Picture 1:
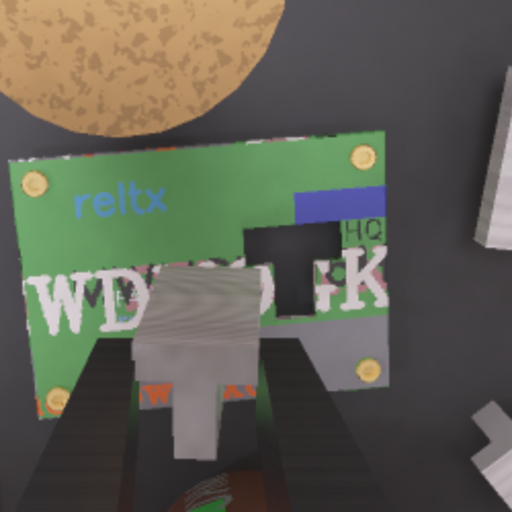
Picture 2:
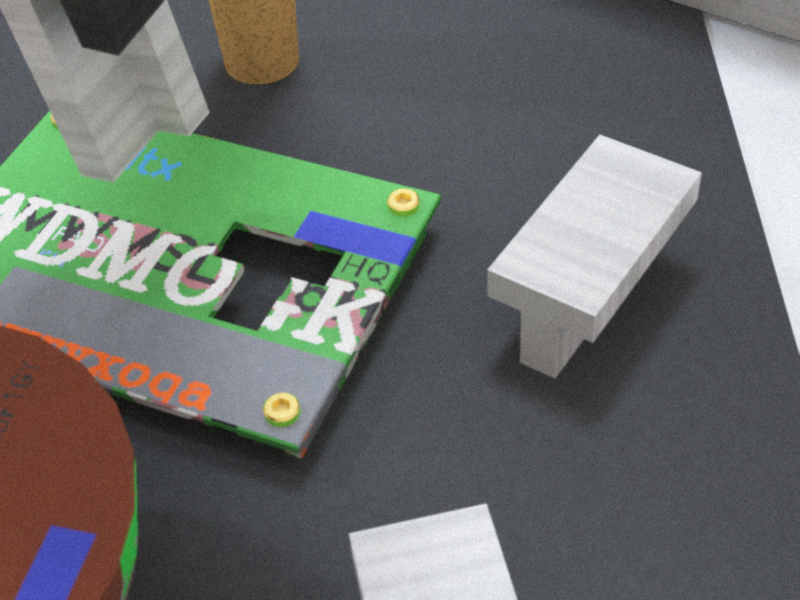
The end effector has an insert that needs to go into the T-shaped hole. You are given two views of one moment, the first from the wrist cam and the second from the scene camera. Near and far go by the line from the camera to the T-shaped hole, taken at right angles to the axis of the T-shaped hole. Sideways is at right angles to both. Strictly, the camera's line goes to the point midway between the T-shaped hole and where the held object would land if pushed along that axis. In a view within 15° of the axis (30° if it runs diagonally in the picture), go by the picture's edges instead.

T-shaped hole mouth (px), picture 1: (294, 272)
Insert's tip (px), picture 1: (210, 313)
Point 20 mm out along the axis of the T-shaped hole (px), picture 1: (311, 299)
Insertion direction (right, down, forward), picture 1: [-0.06, -0.22, 0.97]
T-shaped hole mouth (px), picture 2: (261, 278)
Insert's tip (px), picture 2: (130, 141)
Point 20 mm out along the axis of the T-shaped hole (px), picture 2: (247, 198)
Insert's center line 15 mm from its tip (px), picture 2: (100, 71)
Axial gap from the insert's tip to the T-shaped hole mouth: 25.8 mm
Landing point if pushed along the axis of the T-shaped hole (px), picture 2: (157, 245)
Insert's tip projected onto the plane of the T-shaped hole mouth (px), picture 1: (200, 276)

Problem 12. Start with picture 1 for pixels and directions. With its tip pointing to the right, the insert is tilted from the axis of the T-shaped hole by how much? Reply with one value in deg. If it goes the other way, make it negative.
+9

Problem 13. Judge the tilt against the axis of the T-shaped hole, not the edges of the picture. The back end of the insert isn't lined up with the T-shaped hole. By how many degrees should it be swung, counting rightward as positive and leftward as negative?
+9°

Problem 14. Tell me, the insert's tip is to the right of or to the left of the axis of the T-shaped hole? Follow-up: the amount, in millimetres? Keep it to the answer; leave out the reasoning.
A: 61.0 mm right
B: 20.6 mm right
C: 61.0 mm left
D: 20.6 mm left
D

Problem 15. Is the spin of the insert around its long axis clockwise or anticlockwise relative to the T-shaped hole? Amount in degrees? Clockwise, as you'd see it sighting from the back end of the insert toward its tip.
Clockwise, 4°
